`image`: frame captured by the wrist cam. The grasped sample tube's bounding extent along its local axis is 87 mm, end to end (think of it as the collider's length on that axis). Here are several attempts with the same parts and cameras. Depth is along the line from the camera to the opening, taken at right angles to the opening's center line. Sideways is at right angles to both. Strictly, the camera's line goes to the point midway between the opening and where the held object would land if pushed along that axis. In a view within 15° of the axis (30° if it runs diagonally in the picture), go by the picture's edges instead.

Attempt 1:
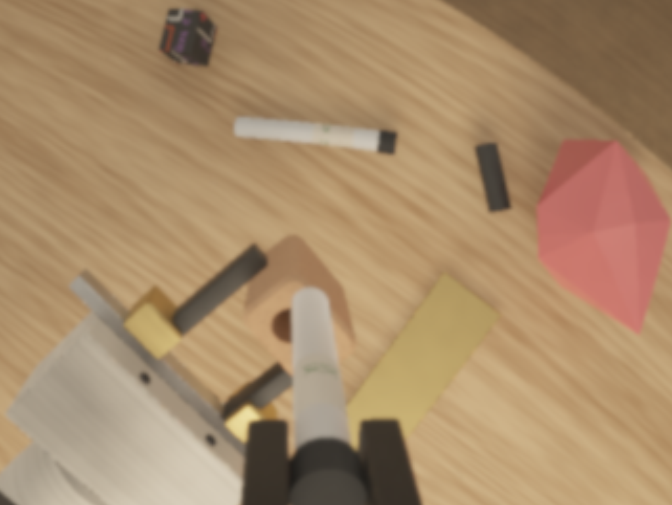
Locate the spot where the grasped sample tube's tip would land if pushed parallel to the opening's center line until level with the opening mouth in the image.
(308, 293)

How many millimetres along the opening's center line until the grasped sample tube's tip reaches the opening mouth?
8.0 mm

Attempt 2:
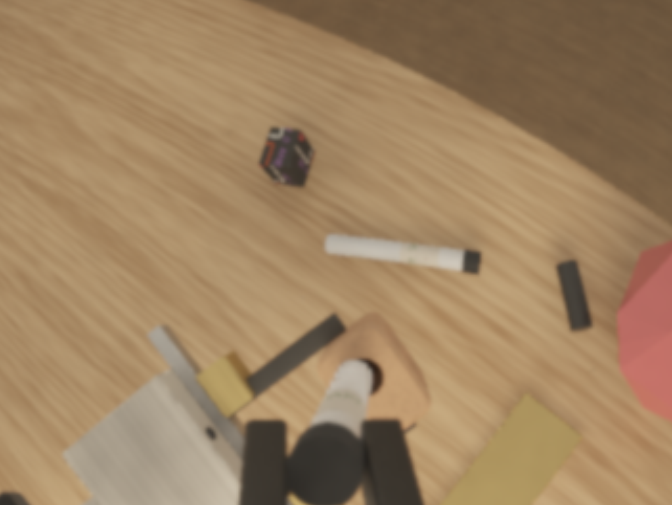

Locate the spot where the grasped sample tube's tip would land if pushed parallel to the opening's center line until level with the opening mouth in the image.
(353, 377)

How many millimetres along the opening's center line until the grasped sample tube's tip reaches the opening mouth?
Hard to tell from nearly end-on: about 0 to 3 mm. A look from the side would help.

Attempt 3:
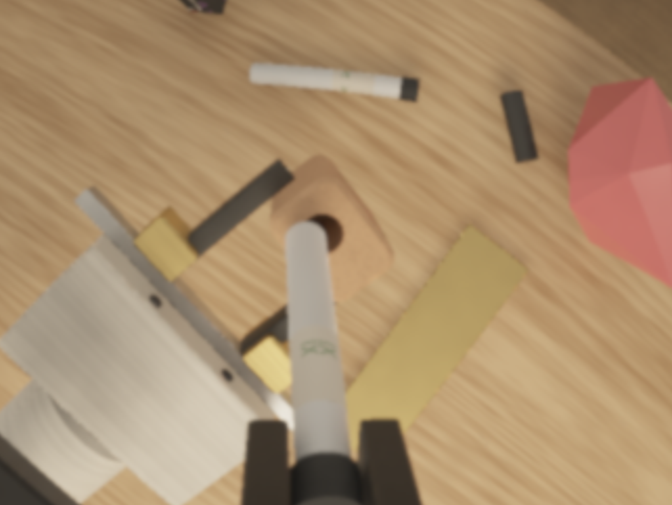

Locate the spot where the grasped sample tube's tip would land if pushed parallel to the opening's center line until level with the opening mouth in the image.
(304, 234)

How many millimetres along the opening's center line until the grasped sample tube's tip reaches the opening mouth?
3.0 mm

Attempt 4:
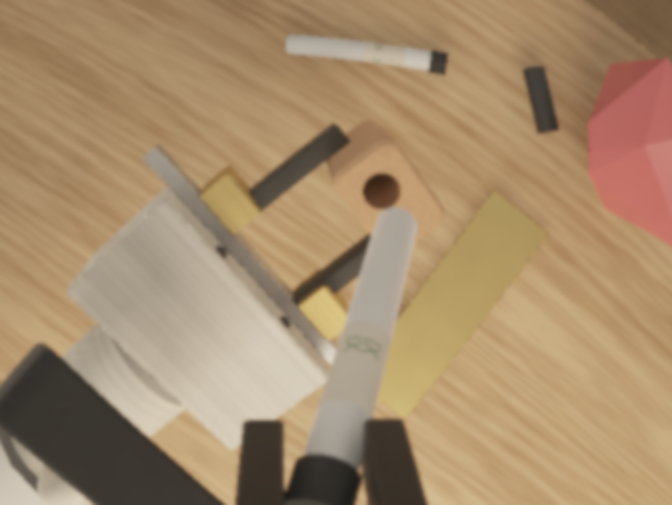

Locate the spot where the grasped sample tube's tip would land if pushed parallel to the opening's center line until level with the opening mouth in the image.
(381, 195)

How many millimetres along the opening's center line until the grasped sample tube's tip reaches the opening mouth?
28.8 mm

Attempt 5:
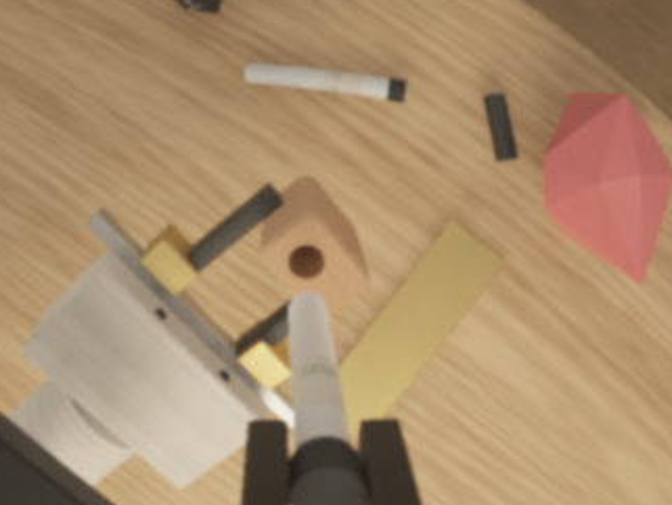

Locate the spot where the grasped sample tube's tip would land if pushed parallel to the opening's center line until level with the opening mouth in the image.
(305, 278)

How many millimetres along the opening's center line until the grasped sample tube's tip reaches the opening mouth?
20.9 mm

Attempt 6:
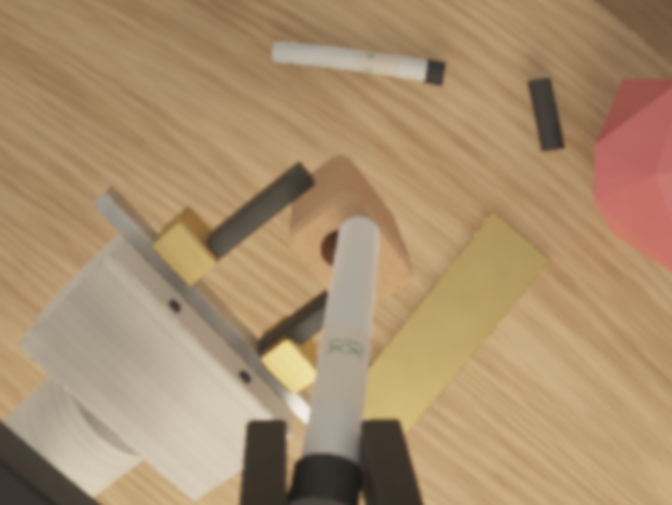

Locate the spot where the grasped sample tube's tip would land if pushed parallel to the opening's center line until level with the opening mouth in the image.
(359, 230)

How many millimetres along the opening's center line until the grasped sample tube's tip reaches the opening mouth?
1.5 mm

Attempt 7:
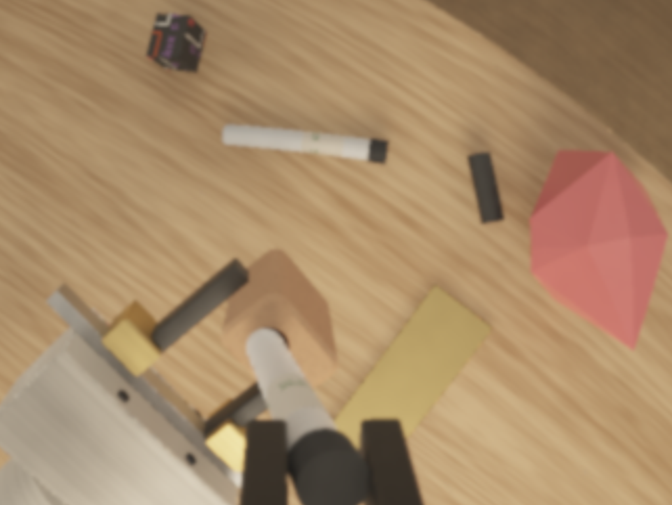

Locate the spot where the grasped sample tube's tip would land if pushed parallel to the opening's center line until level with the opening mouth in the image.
(264, 342)

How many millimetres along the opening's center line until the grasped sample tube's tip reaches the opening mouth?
2.2 mm

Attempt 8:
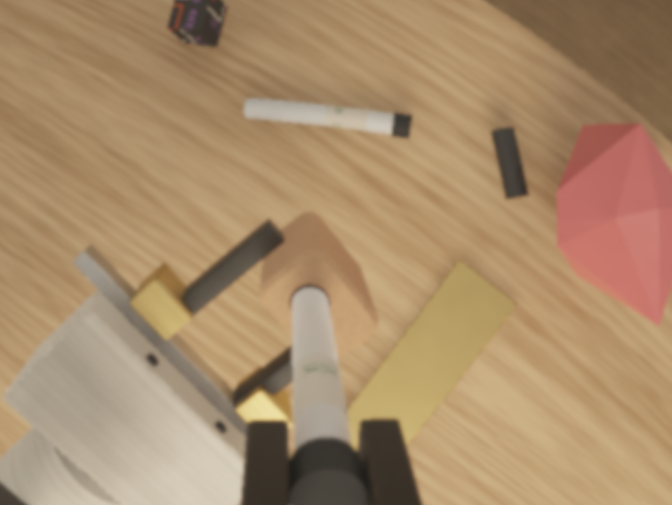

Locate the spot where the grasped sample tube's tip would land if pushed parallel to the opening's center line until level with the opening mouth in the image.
(309, 303)

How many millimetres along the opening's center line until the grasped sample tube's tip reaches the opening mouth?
0.1 mm
